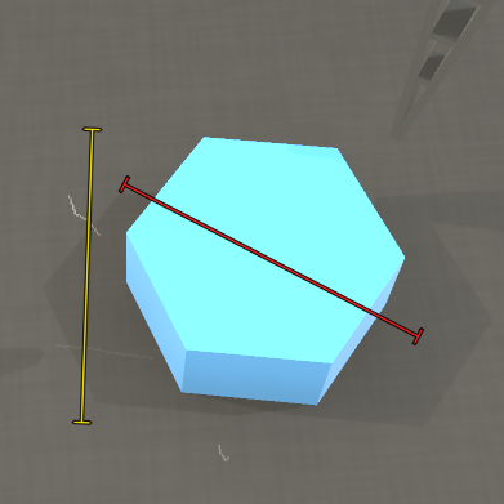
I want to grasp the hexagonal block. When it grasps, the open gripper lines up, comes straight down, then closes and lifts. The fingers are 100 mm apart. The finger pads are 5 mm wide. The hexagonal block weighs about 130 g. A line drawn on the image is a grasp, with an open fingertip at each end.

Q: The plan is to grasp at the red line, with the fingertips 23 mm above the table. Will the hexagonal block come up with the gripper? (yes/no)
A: yes
